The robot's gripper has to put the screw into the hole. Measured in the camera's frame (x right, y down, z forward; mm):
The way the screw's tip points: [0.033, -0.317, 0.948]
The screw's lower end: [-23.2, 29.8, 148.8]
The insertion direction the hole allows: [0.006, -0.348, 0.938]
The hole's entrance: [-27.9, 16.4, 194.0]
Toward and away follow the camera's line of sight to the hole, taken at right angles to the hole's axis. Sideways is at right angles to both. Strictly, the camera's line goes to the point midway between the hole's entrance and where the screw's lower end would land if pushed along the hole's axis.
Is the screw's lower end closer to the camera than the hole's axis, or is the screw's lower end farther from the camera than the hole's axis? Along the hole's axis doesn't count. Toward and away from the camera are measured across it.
closer

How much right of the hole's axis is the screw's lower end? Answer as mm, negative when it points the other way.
3.8

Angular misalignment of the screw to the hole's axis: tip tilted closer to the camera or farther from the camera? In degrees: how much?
1° farther

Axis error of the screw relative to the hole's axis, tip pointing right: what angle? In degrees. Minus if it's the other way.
2
